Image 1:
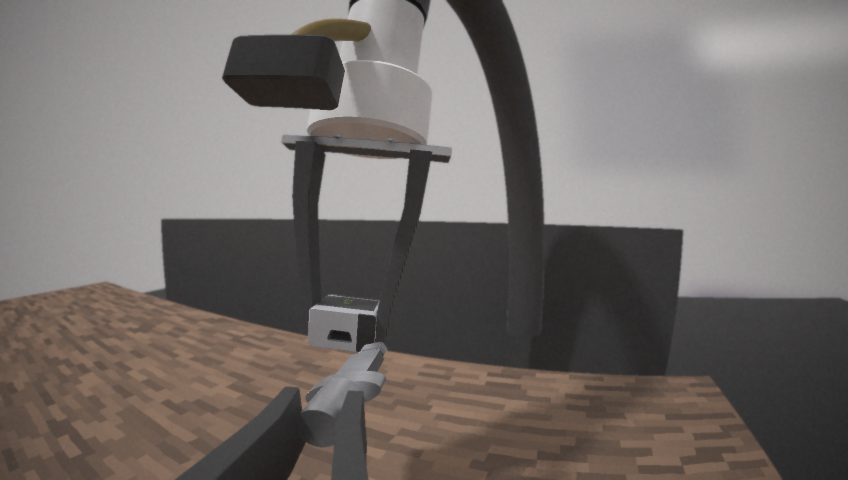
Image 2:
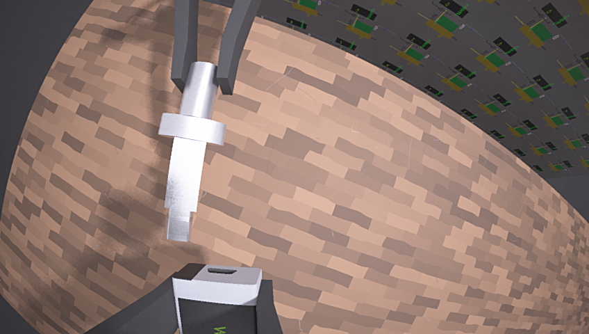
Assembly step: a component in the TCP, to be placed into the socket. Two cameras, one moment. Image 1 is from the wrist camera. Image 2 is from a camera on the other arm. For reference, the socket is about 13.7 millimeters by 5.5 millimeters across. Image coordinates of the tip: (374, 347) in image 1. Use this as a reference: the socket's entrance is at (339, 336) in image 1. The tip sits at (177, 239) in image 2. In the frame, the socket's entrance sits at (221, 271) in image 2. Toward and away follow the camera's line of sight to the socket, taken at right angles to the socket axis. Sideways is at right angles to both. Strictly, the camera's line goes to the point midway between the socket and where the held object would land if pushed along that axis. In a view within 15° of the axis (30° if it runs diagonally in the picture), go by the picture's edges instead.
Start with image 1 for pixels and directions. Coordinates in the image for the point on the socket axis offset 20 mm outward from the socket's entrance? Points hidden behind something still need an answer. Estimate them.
(332, 346)
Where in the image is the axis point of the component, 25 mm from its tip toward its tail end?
(363, 363)
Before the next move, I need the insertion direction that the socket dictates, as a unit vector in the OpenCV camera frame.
[-0.02, -0.03, 1.00]
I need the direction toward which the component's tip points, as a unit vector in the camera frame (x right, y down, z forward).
[0.10, -0.05, 0.99]
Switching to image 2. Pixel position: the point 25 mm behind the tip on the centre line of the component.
(182, 189)
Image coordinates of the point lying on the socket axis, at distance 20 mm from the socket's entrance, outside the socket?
(220, 231)
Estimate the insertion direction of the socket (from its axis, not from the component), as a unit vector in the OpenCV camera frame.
[-0.02, 1.00, -0.05]
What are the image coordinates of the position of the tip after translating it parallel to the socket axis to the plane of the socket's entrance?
(179, 267)
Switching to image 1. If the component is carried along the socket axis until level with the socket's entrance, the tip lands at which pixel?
(377, 339)
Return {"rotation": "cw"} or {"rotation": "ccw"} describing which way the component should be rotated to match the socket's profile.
{"rotation": "cw"}
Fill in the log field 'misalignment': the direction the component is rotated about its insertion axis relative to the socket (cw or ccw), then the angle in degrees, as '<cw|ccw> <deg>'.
ccw 21
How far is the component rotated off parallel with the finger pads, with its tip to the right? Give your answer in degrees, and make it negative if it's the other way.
7
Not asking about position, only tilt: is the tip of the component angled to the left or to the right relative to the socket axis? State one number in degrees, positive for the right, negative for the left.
5
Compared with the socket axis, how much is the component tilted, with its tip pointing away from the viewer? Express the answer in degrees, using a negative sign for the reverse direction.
-4
